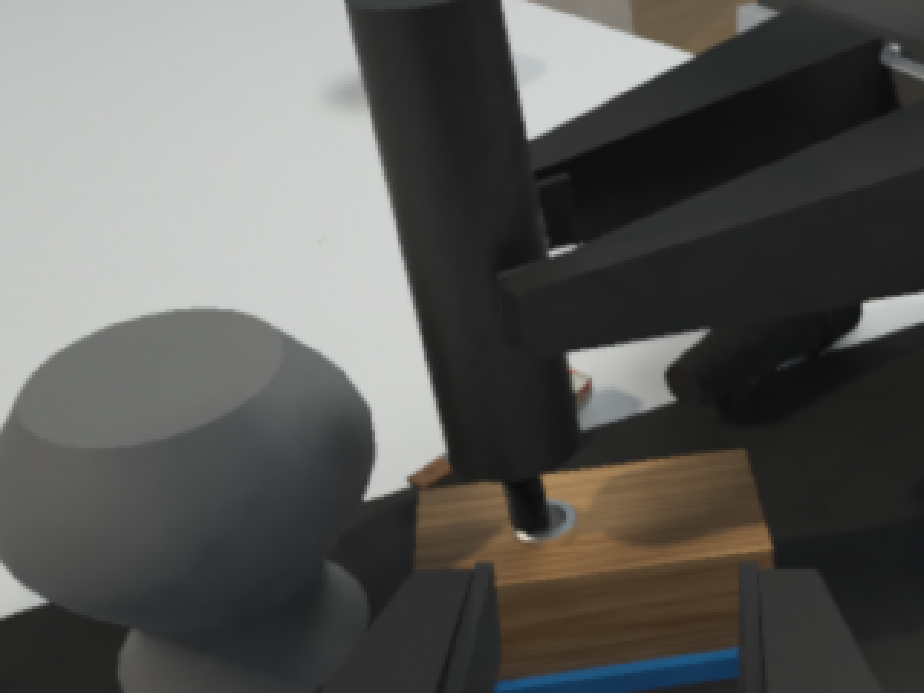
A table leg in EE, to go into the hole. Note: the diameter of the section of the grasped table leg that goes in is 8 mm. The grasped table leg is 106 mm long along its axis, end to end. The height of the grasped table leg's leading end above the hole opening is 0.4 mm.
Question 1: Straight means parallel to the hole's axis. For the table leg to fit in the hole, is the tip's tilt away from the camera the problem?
No

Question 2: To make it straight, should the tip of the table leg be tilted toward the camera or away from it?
The tip should be tilted 4° away from the camera.

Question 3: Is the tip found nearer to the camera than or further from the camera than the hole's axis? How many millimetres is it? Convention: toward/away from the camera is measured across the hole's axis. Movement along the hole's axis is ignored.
Nearer, 1.7 mm

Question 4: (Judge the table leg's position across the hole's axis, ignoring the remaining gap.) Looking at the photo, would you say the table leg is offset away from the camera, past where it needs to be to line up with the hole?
No

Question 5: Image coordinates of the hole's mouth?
(543, 517)

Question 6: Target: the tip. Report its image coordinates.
(531, 523)

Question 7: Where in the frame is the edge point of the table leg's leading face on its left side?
(512, 527)

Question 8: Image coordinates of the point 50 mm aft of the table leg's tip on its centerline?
(485, 302)

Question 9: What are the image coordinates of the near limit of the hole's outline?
(545, 532)

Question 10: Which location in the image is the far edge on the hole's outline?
(540, 503)

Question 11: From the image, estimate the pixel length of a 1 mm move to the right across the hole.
5.0

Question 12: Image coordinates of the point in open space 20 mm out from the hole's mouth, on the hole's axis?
(529, 438)

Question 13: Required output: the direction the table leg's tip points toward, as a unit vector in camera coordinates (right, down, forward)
[0.10, 0.85, 0.52]

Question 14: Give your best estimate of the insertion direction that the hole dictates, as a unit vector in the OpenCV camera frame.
[0.06, 0.82, 0.57]

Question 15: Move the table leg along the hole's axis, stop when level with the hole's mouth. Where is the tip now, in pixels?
(531, 525)

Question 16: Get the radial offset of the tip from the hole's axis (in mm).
3.1 mm
